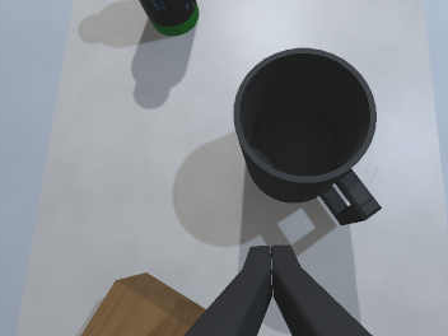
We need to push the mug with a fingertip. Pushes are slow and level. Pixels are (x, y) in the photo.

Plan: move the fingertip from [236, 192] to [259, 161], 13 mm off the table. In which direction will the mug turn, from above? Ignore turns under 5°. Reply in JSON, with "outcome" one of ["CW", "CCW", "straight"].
{"outcome": "CW"}
